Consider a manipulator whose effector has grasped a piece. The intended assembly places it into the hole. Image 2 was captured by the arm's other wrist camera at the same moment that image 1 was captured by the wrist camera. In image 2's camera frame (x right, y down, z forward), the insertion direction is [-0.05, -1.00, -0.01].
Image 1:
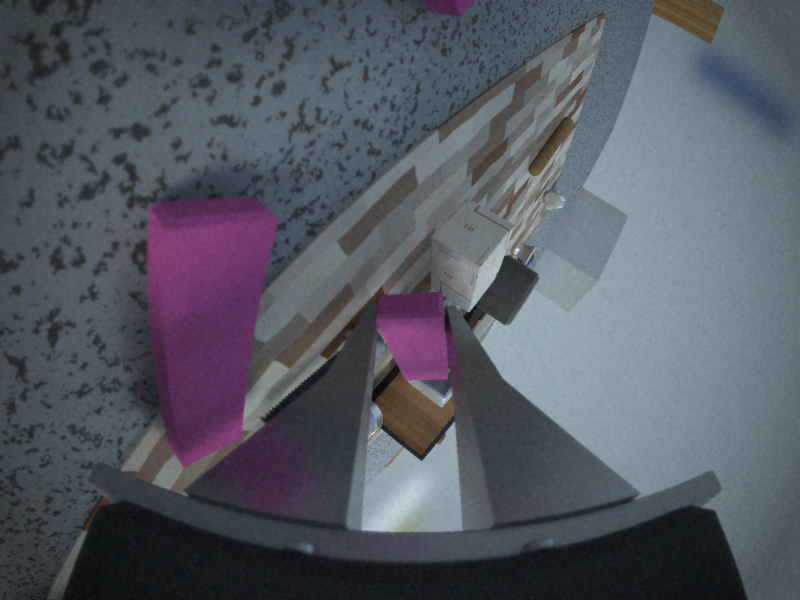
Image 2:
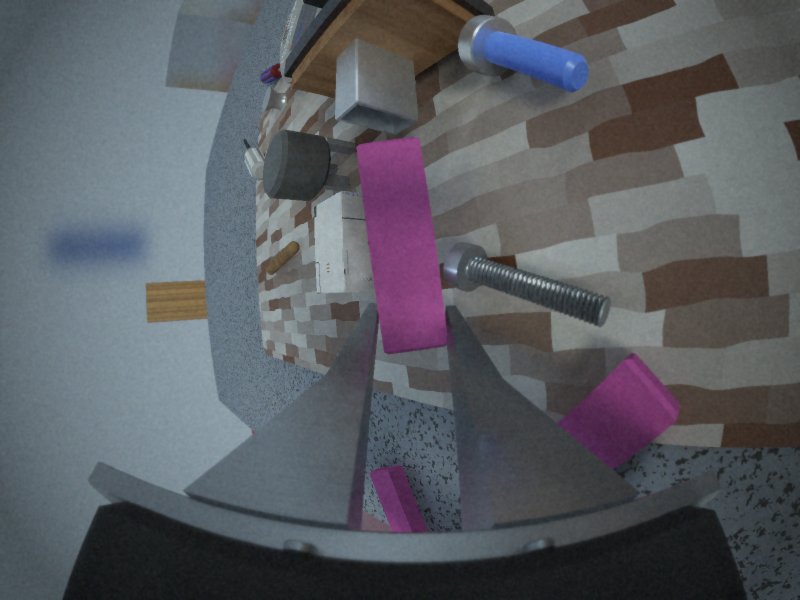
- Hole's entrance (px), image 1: x=433, y=373
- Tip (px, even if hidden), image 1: x=426, y=372
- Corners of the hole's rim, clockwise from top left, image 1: x=422, y=352, x=457, y=378, x=444, y=395, x=408, y=368
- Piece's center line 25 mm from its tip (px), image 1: x=422, y=354
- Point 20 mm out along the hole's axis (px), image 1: x=434, y=363
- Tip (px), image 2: x=387, y=143
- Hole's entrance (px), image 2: x=377, y=119
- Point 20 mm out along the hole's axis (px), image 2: x=379, y=171
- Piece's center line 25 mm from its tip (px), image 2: x=397, y=214
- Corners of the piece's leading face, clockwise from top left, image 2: x=360, y=144, x=415, y=136, x=414, y=143, x=362, y=150
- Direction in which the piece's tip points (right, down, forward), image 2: [-0.14, -0.99, -0.06]
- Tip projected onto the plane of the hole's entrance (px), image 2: x=386, y=116
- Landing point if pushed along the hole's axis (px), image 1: x=426, y=377

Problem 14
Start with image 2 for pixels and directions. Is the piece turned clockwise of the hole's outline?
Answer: No.

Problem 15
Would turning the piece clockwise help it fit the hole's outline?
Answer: Yes.

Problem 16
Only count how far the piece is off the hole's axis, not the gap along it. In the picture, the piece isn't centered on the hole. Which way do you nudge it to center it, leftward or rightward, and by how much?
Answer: Leftward, 3.2 mm

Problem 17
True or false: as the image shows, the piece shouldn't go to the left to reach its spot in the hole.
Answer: False

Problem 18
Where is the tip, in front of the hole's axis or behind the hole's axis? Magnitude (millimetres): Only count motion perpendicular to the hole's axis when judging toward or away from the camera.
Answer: 1.9 mm in front

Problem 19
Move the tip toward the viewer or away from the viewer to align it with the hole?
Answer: Away

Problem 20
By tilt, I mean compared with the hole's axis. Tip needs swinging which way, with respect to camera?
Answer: Away from the camera.

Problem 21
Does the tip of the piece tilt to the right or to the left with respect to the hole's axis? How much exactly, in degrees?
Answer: 5.0° left

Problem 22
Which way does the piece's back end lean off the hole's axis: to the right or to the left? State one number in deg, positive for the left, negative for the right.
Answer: -5.0

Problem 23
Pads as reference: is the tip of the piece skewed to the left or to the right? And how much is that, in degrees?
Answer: 9.6° left
